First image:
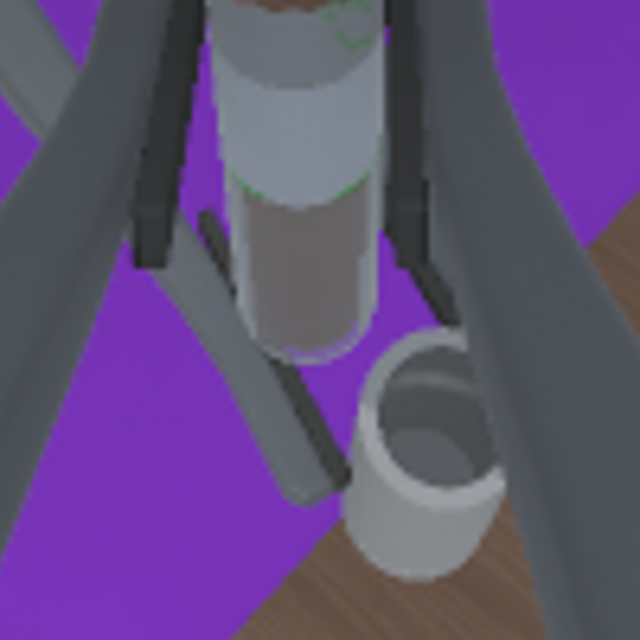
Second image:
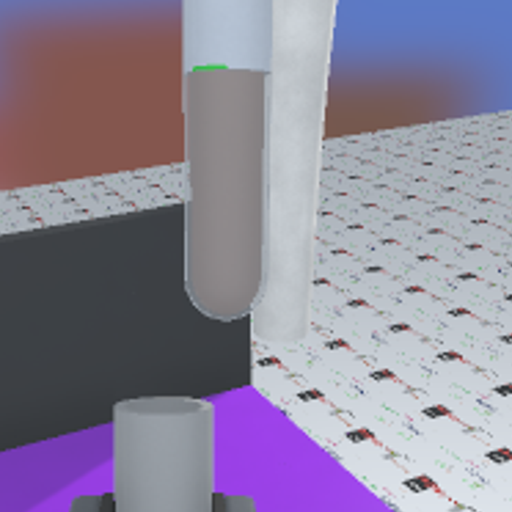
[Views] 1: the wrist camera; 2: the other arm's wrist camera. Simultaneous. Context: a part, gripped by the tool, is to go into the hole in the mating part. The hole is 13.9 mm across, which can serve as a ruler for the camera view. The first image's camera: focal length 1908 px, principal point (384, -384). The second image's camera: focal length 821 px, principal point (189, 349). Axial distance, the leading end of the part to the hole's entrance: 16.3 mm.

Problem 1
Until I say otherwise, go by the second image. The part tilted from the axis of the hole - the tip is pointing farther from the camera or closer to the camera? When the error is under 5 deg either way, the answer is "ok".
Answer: farther
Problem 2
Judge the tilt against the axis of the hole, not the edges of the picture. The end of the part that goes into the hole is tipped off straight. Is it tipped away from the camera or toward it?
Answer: away
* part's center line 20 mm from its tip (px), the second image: (226, 193)
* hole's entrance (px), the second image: (163, 405)
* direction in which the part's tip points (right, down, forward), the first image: [-0.01, 0.68, 0.74]
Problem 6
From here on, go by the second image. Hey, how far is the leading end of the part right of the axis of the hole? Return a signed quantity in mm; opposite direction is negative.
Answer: 10.6
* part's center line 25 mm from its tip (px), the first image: (303, 200)
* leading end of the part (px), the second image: (226, 318)
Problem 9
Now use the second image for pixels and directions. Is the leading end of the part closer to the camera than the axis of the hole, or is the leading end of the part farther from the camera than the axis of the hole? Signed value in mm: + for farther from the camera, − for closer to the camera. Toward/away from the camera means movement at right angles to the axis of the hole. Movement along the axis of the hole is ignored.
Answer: -11.4
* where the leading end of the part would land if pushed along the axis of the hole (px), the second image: (225, 417)
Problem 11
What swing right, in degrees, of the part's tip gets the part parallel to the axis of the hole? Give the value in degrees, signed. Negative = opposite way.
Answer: 0
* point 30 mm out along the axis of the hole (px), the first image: (475, 330)
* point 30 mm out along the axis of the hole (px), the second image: (163, 236)
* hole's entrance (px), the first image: (445, 416)
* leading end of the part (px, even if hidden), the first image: (308, 316)
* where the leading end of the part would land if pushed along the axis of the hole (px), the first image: (302, 363)
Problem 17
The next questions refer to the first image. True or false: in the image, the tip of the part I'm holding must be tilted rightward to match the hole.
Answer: False
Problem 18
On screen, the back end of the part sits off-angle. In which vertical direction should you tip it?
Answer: Down
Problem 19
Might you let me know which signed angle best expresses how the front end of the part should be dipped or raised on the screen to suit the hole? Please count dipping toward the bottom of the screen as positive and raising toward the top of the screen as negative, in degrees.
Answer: -6°
